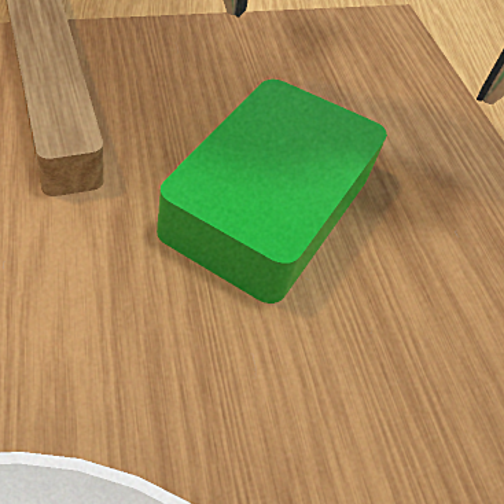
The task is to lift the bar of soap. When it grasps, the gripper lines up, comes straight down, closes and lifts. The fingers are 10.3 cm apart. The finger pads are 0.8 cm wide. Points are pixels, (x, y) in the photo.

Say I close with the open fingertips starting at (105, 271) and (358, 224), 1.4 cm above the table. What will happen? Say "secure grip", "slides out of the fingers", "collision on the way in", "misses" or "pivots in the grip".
slides out of the fingers
